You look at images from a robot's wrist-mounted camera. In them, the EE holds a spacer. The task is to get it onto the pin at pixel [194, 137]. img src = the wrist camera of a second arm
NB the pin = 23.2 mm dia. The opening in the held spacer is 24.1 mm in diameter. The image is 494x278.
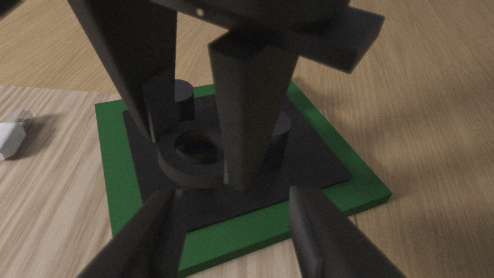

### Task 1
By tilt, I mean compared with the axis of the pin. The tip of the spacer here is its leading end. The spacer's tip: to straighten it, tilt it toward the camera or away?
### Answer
Away, by 3°.

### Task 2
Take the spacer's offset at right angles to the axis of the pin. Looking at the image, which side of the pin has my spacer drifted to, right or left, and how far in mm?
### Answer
Right, 2.3 mm

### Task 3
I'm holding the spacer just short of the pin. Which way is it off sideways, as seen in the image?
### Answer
Right.

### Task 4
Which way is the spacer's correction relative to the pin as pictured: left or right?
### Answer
Left

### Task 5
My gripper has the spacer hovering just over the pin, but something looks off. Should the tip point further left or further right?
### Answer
Further right.

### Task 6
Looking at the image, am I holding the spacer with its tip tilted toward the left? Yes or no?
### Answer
Yes

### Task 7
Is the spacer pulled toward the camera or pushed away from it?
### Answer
pulled
